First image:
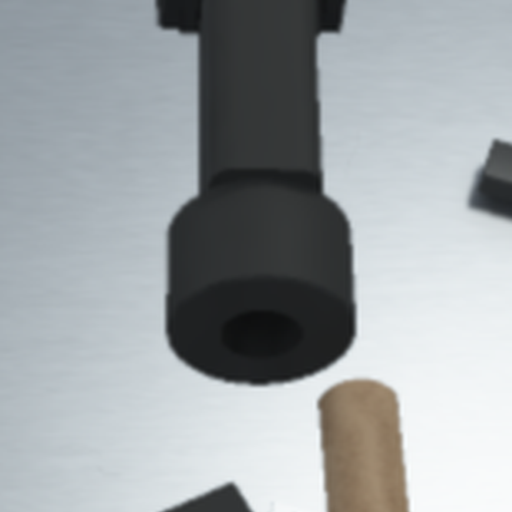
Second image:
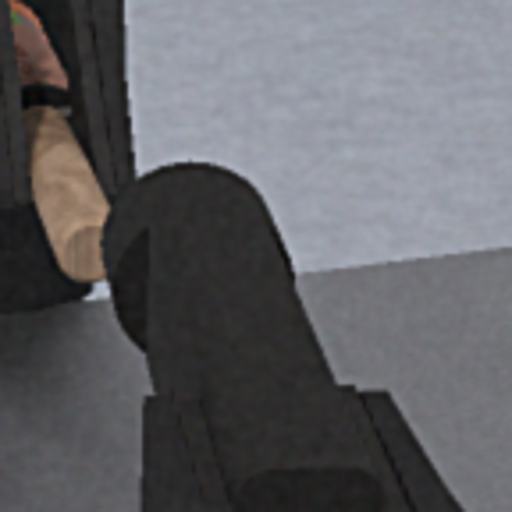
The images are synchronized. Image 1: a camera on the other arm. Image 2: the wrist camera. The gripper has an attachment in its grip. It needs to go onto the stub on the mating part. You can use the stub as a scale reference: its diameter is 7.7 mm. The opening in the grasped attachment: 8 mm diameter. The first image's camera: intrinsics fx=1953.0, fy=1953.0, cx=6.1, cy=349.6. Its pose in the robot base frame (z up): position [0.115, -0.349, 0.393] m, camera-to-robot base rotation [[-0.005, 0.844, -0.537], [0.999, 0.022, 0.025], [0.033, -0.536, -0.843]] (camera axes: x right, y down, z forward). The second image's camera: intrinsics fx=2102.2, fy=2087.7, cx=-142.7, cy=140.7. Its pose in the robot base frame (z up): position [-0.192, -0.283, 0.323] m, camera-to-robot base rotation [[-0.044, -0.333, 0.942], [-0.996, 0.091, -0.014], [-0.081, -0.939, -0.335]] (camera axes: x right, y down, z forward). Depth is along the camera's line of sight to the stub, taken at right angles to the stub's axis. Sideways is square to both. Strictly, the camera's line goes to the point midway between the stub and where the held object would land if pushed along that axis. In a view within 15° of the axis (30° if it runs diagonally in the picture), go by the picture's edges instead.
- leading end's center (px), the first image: [260, 334]
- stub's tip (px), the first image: [357, 393]
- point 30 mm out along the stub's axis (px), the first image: [333, 138]
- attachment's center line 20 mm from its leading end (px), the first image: [257, 175]
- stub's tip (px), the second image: [92, 252]
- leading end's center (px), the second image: [186, 239]
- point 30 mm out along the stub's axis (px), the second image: [139, 357]
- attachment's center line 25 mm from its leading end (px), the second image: [224, 349]
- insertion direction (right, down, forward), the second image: [-0.04, -0.28, 0.96]
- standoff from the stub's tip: 5.0 mm
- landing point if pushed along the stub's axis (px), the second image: [178, 224]
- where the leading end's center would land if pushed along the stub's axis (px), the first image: [263, 380]

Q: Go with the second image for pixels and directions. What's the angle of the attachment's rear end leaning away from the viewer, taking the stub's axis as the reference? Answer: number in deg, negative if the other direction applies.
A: 4

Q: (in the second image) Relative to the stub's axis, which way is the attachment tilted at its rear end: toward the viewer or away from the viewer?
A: away

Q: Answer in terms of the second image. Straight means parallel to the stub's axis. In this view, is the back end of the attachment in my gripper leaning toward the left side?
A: Yes

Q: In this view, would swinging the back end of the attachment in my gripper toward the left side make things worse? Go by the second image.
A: Yes

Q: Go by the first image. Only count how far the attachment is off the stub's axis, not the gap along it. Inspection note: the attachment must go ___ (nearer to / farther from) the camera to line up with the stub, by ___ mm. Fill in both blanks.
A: Farther from, 4.1 mm

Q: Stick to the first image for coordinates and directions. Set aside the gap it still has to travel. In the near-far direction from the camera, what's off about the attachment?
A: It's too near the camera.

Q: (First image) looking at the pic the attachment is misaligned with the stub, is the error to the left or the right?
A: to the left

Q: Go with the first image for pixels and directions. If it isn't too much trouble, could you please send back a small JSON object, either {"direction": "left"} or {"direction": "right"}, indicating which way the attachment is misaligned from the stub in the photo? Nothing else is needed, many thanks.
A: {"direction": "left"}
